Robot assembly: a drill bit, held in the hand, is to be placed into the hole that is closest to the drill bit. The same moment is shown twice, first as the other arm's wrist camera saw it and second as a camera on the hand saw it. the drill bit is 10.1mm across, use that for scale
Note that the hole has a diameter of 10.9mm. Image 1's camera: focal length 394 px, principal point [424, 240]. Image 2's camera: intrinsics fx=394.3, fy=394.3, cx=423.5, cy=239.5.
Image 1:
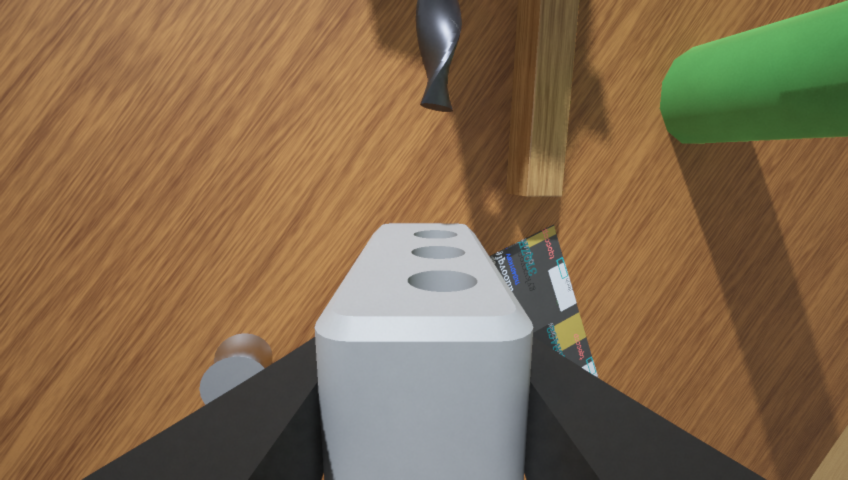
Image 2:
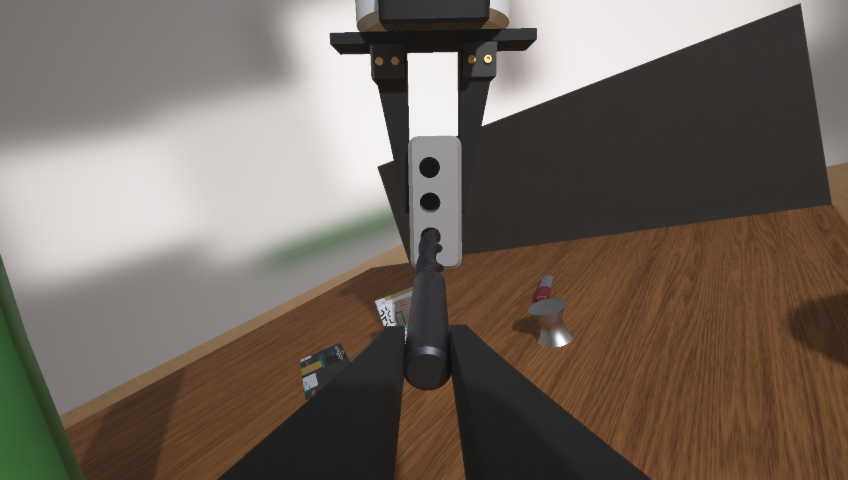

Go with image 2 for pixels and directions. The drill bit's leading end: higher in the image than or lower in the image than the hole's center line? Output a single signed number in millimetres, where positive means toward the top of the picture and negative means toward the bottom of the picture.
4
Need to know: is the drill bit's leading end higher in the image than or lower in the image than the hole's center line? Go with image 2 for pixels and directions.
higher
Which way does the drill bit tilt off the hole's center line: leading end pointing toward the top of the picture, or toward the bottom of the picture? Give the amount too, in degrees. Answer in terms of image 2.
up, 7°
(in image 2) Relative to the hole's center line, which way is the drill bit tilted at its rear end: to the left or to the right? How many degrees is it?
left, 1°
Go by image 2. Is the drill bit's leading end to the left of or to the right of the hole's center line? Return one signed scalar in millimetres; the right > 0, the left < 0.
0
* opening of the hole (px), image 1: [435, 234]
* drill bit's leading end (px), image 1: [437, 107]
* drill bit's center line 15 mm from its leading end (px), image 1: [438, 37]
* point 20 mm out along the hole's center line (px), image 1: [436, 151]
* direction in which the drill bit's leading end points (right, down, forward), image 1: [-0.02, 1.00, 0.10]
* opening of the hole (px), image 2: [430, 237]
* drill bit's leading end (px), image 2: [430, 237]
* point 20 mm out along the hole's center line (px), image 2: [430, 243]
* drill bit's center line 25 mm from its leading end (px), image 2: [430, 253]
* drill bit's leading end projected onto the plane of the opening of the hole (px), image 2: [430, 229]
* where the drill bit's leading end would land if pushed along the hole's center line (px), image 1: [436, 237]
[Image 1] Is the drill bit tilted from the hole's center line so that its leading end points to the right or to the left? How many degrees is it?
left, 1°
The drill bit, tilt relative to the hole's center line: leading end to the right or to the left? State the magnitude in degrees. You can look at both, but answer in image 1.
left, 1°
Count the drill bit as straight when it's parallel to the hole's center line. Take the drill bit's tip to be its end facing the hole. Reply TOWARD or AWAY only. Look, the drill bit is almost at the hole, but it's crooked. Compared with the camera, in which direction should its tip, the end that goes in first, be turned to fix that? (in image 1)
AWAY
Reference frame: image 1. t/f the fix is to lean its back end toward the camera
true
